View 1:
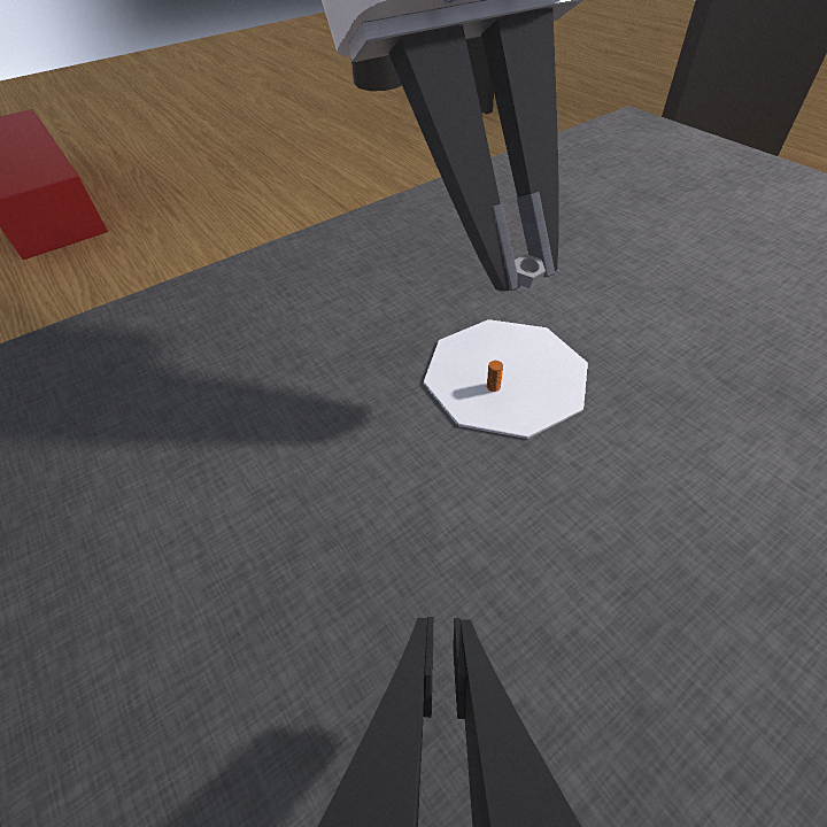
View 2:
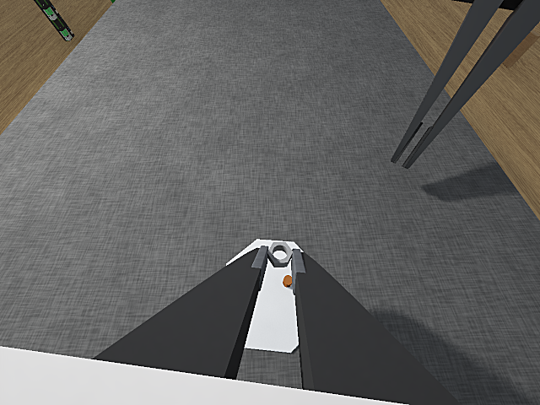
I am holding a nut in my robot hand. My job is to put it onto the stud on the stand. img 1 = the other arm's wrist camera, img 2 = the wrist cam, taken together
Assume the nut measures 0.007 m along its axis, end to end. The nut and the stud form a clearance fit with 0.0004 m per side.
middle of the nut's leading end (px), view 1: (525, 277)
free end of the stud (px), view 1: (495, 364)
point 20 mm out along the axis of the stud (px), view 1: (498, 335)
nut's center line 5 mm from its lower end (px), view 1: (528, 268)
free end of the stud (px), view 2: (288, 279)
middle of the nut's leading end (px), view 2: (279, 257)
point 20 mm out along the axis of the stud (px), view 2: (289, 275)
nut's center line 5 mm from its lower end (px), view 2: (280, 253)
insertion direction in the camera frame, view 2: [0.02, 0.48, 0.88]
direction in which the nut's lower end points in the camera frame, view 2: [0.00, 0.64, 0.77]
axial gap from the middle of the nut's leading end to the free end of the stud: 54.2 mm
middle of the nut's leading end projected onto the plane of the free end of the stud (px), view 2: (278, 273)
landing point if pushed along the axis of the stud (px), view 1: (513, 364)

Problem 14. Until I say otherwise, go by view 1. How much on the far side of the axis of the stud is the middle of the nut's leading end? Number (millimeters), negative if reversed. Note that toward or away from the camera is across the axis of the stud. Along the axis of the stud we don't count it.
1.8

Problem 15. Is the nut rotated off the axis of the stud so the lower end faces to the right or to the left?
left

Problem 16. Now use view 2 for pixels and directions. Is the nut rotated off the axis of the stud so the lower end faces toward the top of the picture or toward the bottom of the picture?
down

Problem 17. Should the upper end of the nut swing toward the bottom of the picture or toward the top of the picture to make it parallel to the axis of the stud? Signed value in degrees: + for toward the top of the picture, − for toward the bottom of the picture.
-11
